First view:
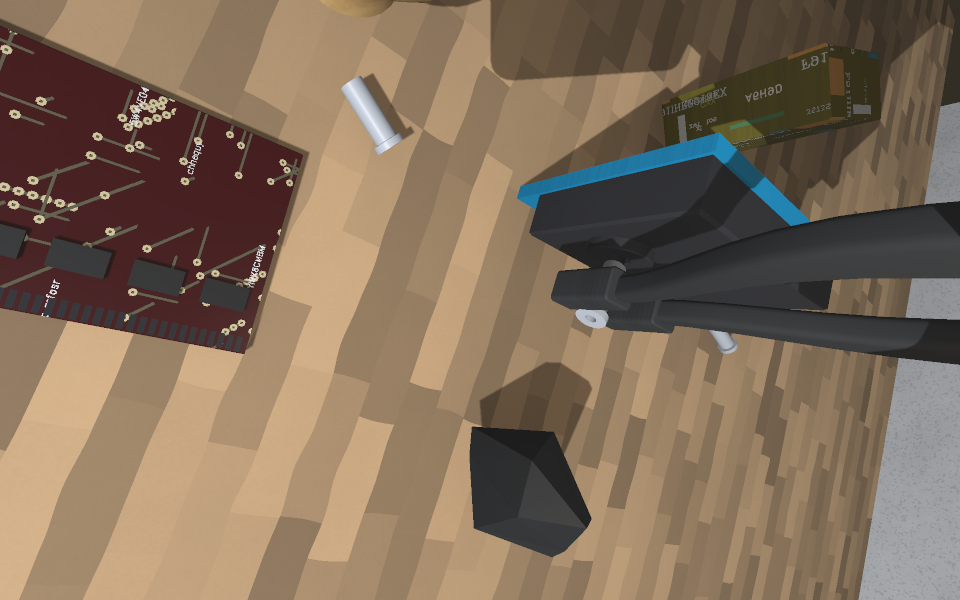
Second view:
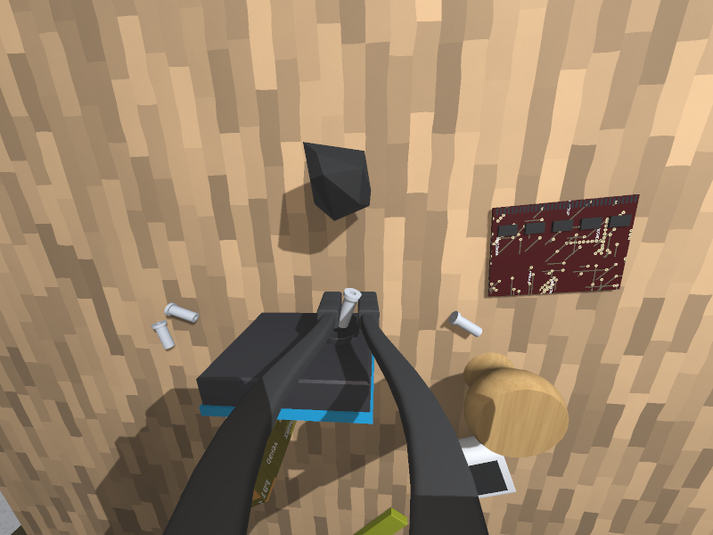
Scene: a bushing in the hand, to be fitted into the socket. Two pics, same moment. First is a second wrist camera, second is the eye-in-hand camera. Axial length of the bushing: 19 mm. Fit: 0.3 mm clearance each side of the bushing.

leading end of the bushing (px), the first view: (615, 267)
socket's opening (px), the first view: (617, 259)
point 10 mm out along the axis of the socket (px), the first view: (609, 291)
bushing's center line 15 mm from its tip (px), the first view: (596, 307)
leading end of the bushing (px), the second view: (341, 323)
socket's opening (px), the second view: (339, 327)
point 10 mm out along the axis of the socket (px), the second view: (338, 310)
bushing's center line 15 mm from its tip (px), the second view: (350, 299)
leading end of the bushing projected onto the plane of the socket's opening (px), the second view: (342, 328)
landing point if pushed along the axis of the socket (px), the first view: (617, 258)

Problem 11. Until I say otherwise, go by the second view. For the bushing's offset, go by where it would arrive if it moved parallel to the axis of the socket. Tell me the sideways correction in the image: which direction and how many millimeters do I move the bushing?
Left, 1.1 mm

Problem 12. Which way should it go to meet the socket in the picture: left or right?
Left

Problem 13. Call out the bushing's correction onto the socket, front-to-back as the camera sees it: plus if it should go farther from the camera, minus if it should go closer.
+1.1 mm

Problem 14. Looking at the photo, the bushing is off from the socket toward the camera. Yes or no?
Yes

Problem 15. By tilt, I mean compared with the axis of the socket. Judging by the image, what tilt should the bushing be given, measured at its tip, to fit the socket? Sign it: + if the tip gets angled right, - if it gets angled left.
18.9°

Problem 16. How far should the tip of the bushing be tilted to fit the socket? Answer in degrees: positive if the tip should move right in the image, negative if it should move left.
+18.9°

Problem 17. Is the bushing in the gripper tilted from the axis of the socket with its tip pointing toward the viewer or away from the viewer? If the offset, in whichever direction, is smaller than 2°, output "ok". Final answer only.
away

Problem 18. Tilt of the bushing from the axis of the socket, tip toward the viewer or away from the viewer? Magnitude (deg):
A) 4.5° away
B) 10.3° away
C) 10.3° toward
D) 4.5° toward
B

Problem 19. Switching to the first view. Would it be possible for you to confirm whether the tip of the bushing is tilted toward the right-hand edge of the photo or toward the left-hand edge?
It is tilted toward the right-hand edge.

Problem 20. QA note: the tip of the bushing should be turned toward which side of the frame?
Left
